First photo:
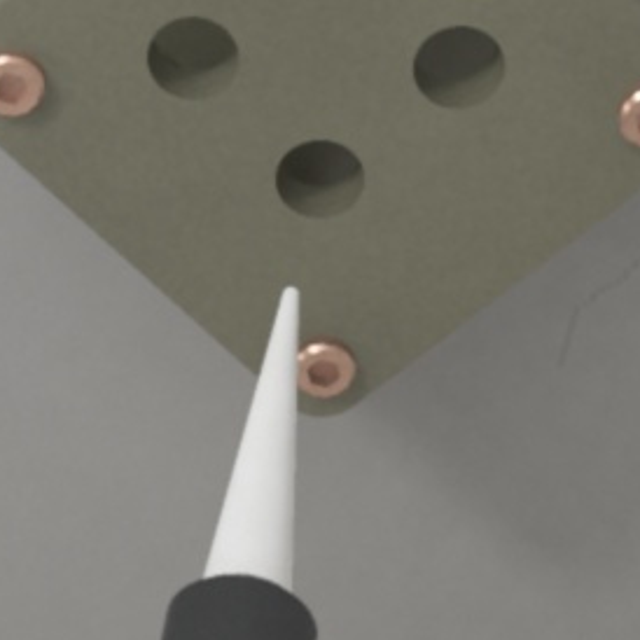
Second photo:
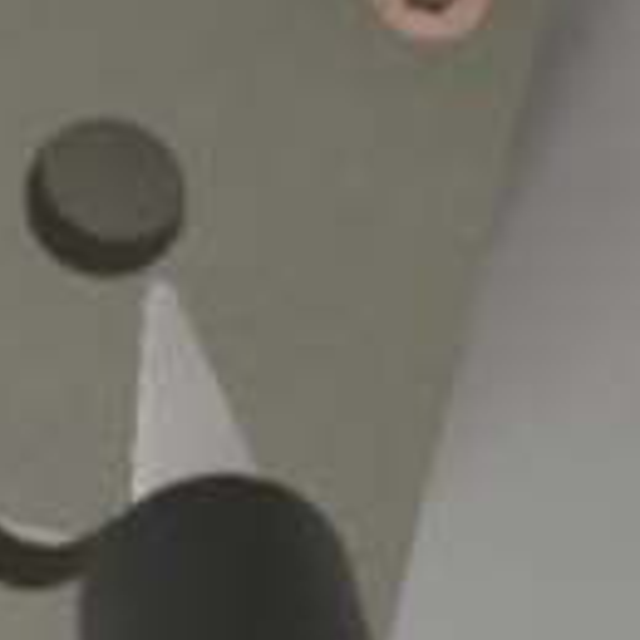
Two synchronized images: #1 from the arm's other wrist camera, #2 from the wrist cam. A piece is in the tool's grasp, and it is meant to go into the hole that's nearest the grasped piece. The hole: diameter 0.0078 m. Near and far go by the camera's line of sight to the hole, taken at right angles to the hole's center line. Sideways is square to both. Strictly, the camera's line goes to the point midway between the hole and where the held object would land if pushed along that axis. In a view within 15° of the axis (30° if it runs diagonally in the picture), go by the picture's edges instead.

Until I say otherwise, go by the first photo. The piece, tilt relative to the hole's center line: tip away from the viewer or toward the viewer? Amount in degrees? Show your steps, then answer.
Tip at (291, 293)
30 mm back along its center line: (244, 605)
If it were straight, that would be at (294, 558)
The difference has a component of 51.8 px away from the viewer
At about 12.18 px/mm, that's 51.8 / 12.18 = 4.3 mm
Its rear end leans asin(4.3 / 30) = 8° that way, so its tip points toward the viewer
Answer: toward, 8 degrees
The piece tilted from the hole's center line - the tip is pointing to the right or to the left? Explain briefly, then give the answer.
Tip at (291, 293)
30 mm back along its center line: (244, 605)
If it were straight, that would be at (294, 558)
The difference has a component of 51.8 px to the left
At about 15.46 px/mm, that's 51.8 / 15.46 = 3.4 mm
Its rear end leans asin(3.4 / 30) = 7° that way, so its tip points to the right
Answer: right
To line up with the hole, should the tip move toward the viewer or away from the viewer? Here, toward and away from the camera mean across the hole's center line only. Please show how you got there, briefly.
The first photo: tip at (291, 293), hole at (320, 179)
The second photo: tip at (161, 295), hole at (105, 198)
Let g be the gap along the axis, d the offset away from the first photo's camera, and s the offset to the right in the first photo
s ≈ -2.6 mm
In the first photo it looks 9.0 mm out along the axis: 0.5 g + 0.87 d + 0.02 s = 9.0
In the second photo it looks 2.9 mm out along the axis: 0.33 g - 0.8 d - 0.49 s = 2.9
Solving: g = 12.6 mm, d = 3.2 mm
Answer: toward
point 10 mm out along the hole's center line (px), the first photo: (322, 241)
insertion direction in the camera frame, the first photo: [0.01, -0.38, 0.93]
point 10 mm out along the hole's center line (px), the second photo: (75, 269)
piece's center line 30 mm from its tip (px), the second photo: (213, 588)
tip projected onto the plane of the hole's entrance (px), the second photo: (192, 204)
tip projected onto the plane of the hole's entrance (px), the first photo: (290, 212)
